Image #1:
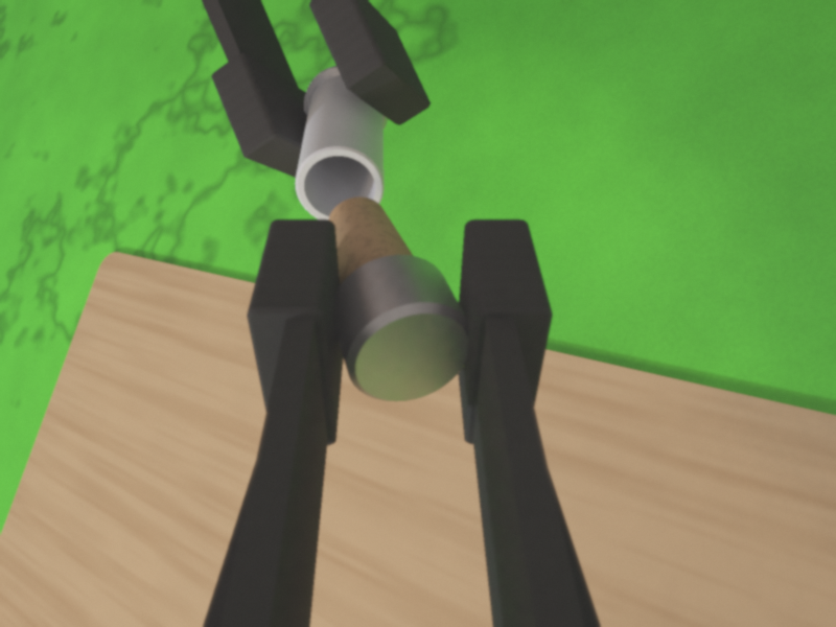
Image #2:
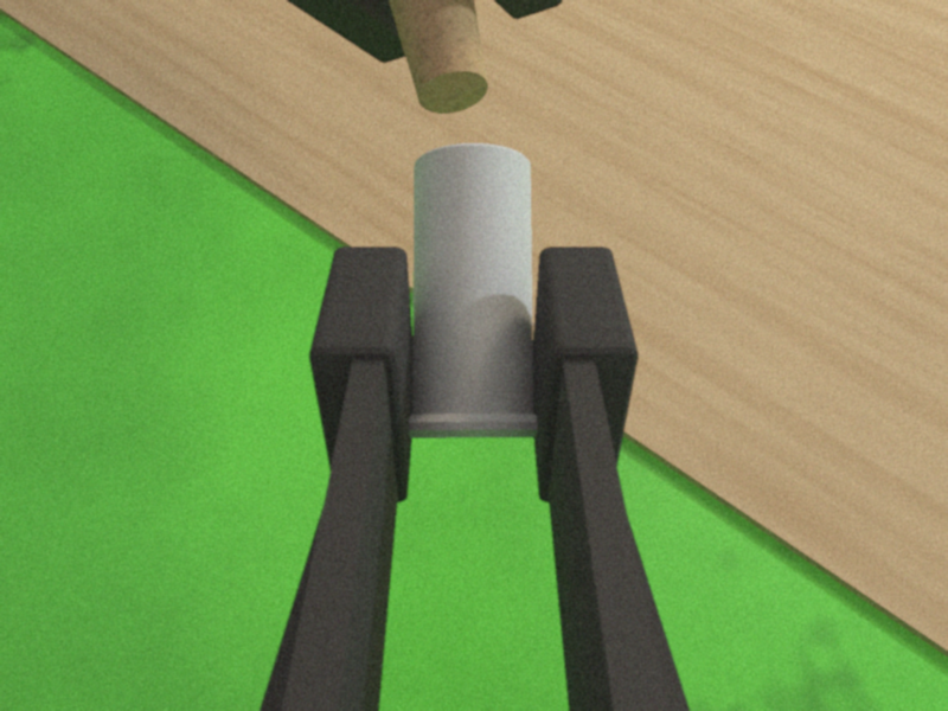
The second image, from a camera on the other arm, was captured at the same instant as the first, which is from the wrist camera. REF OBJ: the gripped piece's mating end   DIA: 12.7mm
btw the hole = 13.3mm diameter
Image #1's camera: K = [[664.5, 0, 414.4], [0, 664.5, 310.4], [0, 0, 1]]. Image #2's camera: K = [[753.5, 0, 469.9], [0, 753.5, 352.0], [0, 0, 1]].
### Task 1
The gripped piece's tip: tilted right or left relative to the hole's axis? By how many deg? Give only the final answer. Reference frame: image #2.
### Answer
right, 11°
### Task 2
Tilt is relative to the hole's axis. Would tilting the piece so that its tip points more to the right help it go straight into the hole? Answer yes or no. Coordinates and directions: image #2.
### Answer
no
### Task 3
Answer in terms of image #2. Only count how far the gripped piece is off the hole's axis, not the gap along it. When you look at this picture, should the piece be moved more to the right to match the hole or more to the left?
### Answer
right
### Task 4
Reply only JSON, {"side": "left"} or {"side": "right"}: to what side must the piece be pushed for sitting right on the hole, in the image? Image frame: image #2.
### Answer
{"side": "right"}
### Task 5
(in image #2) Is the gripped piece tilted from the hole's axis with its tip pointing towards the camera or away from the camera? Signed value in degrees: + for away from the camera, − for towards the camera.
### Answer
-8
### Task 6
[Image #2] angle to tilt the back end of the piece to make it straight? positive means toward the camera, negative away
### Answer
+8°
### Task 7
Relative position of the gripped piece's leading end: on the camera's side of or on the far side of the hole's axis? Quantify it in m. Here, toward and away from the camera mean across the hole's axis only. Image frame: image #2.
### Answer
far side, 0.0022 m
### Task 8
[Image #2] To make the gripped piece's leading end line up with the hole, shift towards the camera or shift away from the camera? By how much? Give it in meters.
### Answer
towards, 0.0022 m
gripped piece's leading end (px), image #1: (357, 223)
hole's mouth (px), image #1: (339, 188)
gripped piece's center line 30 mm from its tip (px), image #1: (403, 334)
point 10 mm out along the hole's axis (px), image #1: (337, 216)
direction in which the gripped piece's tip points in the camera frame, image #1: [-0.28, -0.62, 0.74]
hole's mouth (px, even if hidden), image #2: (472, 164)
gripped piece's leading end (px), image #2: (453, 93)
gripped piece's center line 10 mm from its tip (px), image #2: (440, 34)
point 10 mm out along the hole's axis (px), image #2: (471, 96)
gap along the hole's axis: 0.0116 m
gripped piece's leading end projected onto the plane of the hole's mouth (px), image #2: (453, 170)
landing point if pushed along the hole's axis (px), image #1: (358, 189)
